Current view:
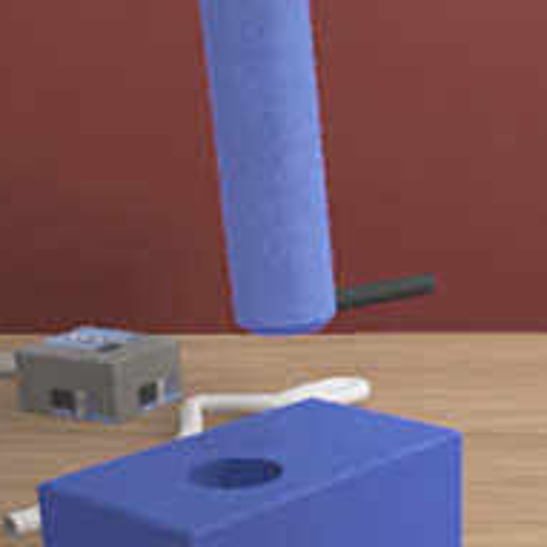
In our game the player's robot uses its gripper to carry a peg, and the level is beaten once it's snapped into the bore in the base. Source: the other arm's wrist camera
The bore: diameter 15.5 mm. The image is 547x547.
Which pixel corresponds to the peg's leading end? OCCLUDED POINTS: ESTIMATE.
(287, 327)

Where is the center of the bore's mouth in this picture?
(235, 472)

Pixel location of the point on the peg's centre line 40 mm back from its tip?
(259, 57)

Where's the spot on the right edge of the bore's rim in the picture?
(283, 470)

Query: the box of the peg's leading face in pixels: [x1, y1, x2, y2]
[250, 319, 323, 336]

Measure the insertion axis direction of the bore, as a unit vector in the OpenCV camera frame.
[0.00, 0.95, 0.32]

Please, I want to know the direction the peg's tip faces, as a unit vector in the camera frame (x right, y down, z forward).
[0.05, 0.94, 0.33]

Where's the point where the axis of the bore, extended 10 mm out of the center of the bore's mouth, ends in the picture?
(231, 413)

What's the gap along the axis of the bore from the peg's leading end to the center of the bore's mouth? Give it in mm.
25.1 mm

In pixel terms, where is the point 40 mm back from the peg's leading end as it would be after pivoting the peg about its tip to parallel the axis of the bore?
(273, 56)

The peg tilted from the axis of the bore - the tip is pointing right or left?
Right

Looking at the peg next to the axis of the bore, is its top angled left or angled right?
Left

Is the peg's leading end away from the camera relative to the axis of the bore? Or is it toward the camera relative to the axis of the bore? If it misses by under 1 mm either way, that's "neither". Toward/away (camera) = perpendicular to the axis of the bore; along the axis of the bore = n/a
Toward
